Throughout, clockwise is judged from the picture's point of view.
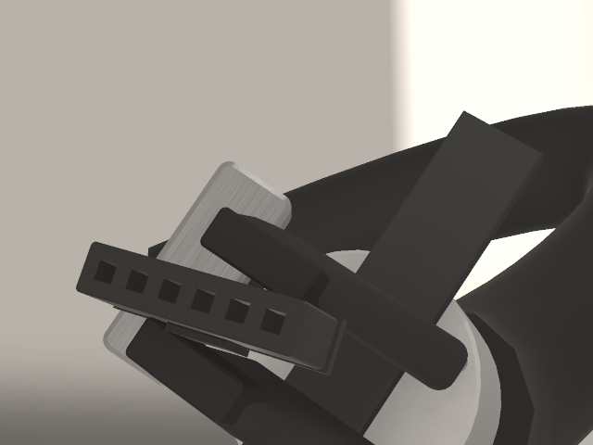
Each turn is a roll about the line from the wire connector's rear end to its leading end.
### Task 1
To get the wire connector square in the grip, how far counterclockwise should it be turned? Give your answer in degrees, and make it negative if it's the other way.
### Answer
-16
